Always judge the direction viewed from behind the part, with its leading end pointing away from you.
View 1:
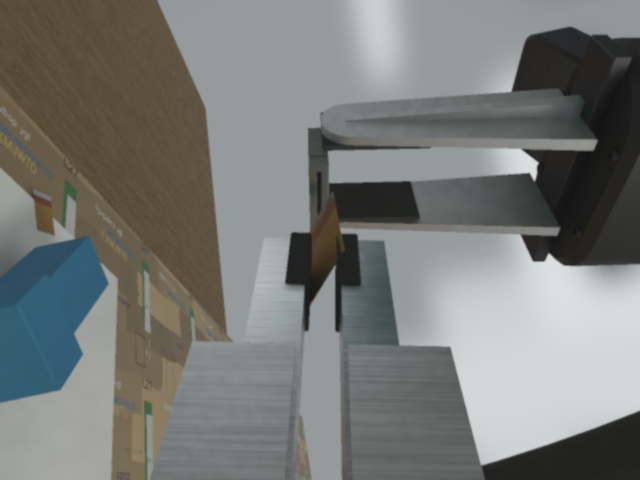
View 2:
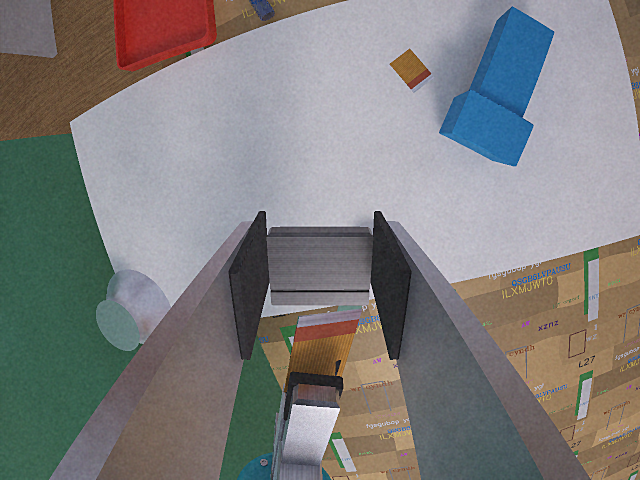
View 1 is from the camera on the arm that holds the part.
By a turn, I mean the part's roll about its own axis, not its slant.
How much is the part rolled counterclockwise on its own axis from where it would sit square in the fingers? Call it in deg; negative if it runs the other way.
-26
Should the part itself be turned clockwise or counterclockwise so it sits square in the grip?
counterclockwise
